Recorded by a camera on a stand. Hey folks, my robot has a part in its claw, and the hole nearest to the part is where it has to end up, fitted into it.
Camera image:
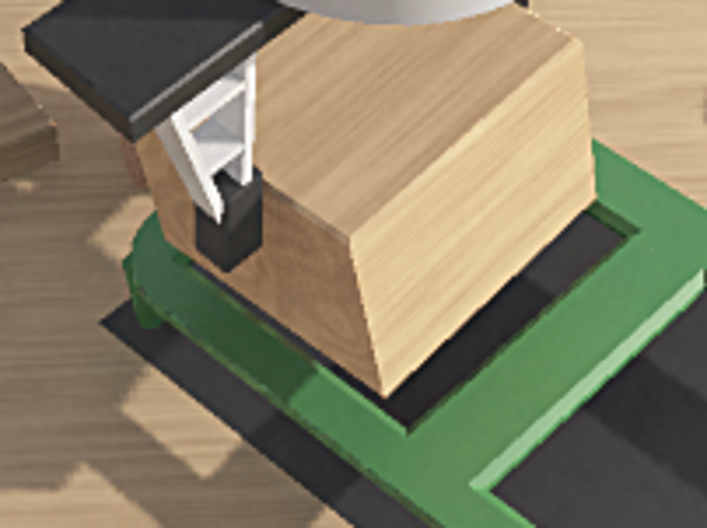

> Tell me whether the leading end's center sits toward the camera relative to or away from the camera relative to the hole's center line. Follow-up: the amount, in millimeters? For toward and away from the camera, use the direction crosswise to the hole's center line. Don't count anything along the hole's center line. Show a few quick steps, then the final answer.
Leading end at (381, 221), hole at (406, 244)
Gap along the axis ≈ 10.9 mm
Pushed straight in, it lands at (387, 260)
Its miss has a component of 13.5 px toward the camera
Scale that way ≈ 4.03 px/mm
Offset = 13.5 / 4.03 = 3.3 mm
Final answer: 3.3 mm toward
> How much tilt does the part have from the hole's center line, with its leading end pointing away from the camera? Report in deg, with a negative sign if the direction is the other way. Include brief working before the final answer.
If it were straight, the part would be seen about 42° from end-on
It's seen about 40° from end-on
Its rear end leans 42 - 40 = 2° toward the camera, so its leading end points away from the camera
Final answer: 2
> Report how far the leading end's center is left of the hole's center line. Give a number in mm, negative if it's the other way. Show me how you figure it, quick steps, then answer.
Leading end at (381, 221), hole at (406, 244)
Gap along the axis ≈ 10.9 mm
Pushed straight in, it lands at (387, 260)
Its miss has a component of 20.8 px left
Scale that way ≈ 5.36 px/mm
Offset = 20.8 / 5.36 = 3.9 mm
Final answer: 3.9
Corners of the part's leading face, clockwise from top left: (174, 242), (378, 70), (589, 201), (385, 394)
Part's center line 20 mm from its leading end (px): (366, 150)
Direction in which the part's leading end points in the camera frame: [0.07, 0.67, 0.74]
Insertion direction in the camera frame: [0.04, 0.70, 0.71]
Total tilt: 3 degrees
